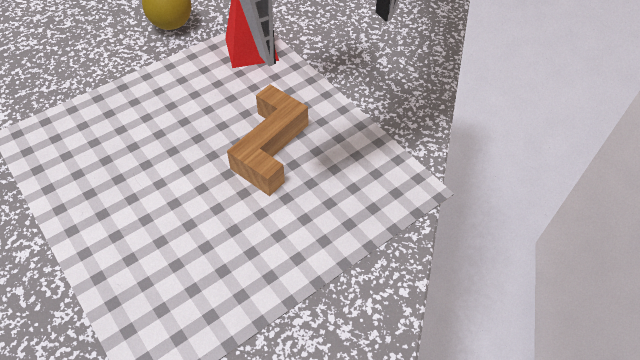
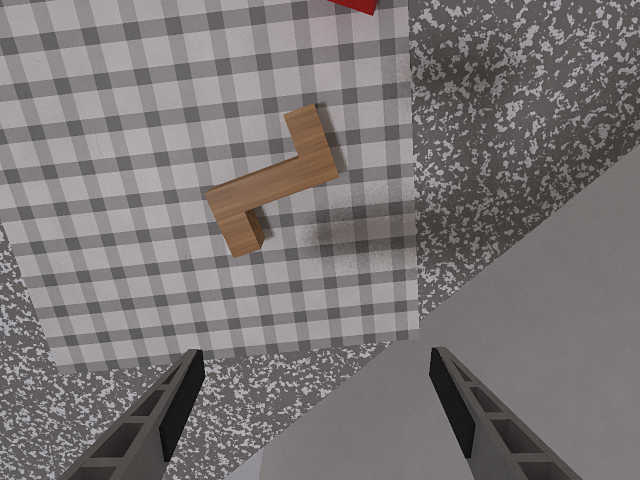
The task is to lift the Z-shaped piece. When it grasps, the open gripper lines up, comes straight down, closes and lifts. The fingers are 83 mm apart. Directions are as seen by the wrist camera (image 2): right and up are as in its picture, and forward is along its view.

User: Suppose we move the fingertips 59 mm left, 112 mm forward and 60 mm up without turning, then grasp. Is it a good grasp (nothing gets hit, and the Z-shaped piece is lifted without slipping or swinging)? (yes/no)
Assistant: yes

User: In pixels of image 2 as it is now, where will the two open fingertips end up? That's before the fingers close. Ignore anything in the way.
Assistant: (166, 217) and (292, 217)
